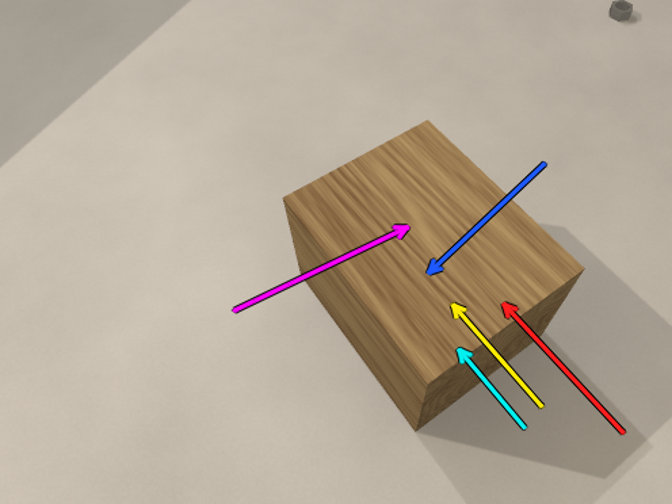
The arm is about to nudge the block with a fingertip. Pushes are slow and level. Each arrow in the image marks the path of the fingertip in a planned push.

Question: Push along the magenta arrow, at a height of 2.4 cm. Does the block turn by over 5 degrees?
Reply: Yes
